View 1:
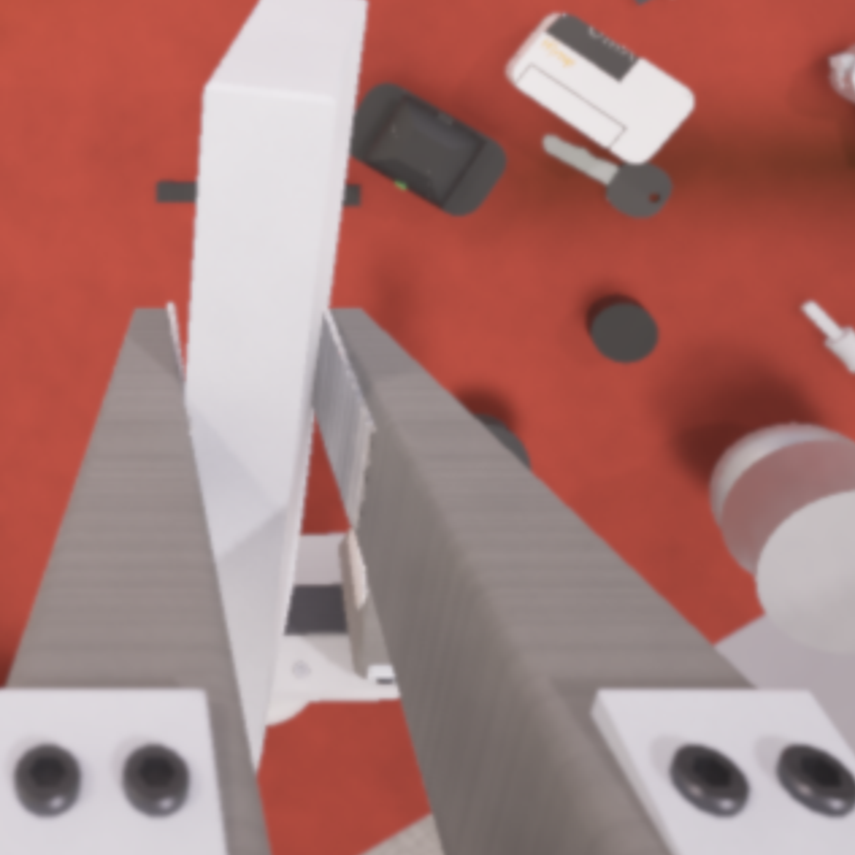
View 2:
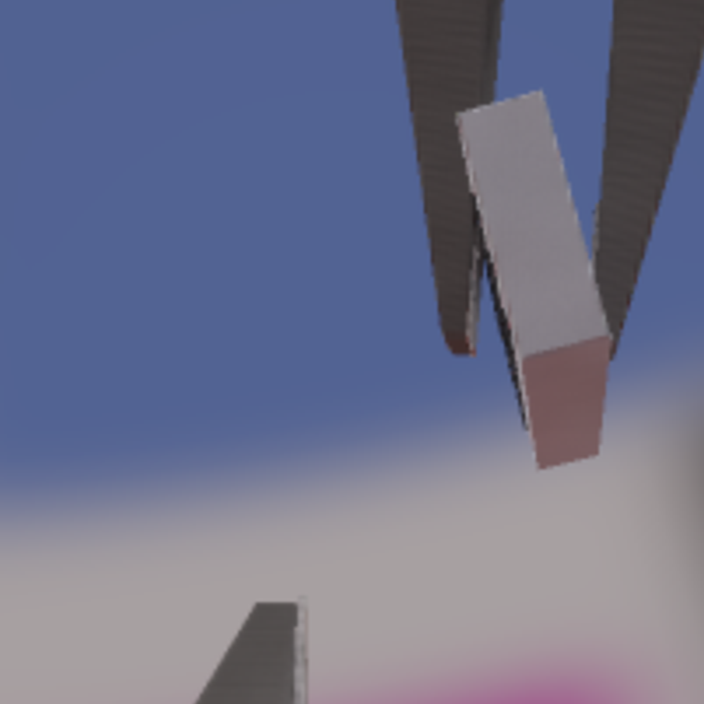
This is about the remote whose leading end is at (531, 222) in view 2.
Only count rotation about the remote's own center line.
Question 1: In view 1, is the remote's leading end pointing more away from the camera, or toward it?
Away
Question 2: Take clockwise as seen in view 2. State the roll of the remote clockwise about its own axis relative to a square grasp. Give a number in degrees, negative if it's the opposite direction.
-18
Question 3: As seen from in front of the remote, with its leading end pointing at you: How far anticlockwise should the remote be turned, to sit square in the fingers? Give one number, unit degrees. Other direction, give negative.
-18
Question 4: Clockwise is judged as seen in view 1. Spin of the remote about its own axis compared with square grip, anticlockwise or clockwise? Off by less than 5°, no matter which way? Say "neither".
Clockwise
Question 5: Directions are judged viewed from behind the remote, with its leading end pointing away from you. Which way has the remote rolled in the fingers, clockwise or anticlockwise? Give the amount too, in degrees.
Clockwise, 18°
